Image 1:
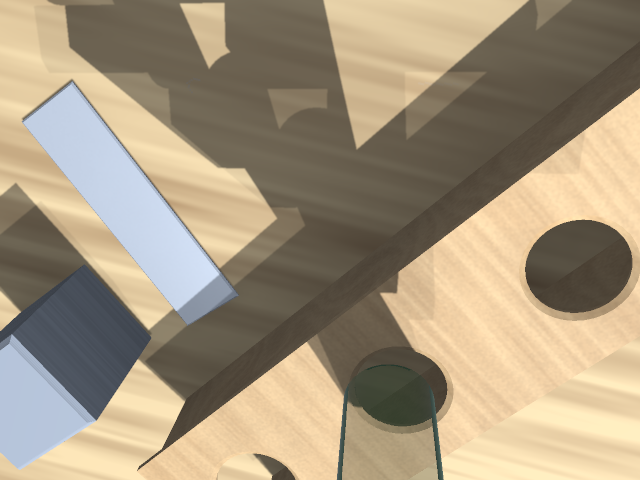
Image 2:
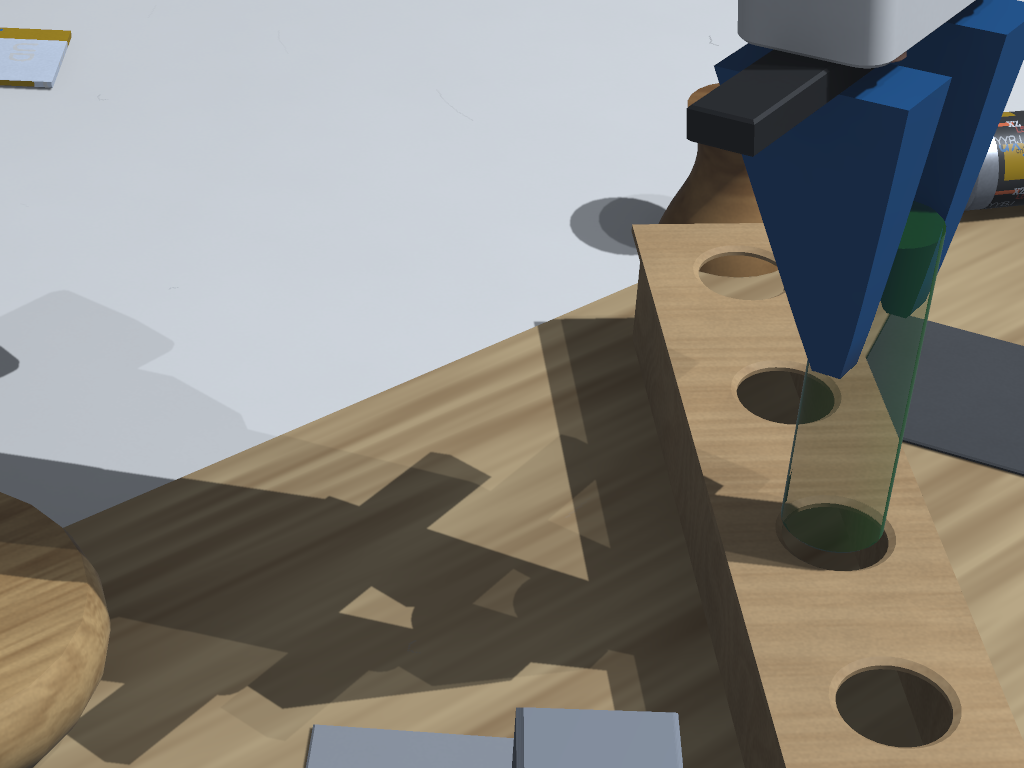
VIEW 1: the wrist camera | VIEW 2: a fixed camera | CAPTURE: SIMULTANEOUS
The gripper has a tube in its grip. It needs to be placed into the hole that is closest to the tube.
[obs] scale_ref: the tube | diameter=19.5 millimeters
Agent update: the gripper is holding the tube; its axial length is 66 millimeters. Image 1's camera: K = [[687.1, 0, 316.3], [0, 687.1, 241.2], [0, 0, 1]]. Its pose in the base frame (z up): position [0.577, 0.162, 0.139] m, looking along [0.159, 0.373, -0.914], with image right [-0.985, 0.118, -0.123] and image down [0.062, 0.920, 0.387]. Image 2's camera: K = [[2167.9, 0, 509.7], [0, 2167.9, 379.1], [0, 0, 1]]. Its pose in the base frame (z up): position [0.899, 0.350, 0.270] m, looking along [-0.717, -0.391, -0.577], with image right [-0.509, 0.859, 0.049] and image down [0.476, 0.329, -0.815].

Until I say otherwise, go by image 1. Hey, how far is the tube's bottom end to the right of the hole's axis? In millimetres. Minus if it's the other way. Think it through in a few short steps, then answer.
Leading end at (388, 400), hole at (400, 391)
Gap along the axis ≈ 3.6 mm
Pushed straight in, it lands at (389, 390)
Its miss has a component of 11.4 px to the left
Scale that way ≈ 4.55 px/mm
Offset = 11.4 / 4.55 = 2.5 mm
Final answer: -2.5

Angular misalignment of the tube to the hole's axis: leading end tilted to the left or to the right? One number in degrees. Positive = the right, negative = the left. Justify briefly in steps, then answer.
Leading end at (388, 400)
20 mm back along its center line: (389, 463)
If it were straight, that would be at (385, 463)
The difference has a component of 3.9 px to the right
At about 5.3 px/mm, that's 3.9 / 5.3 = 0.7 mm
Its rear end leans asin(0.7 / 20) = 2° that way, so its leading end points to the left
Final answer: -2
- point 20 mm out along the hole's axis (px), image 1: (399, 451)
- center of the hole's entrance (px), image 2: (835, 532)
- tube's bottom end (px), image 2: (831, 524)
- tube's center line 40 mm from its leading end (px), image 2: (865, 346)
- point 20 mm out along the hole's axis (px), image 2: (850, 449)
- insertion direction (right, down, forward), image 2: [-0.05, 0.82, 0.58]
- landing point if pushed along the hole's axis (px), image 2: (828, 538)

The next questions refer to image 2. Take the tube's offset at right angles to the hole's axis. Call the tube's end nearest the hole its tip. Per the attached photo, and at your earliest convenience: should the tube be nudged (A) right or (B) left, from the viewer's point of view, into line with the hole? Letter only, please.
A

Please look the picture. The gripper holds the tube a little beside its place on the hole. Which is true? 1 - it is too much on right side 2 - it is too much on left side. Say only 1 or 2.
2
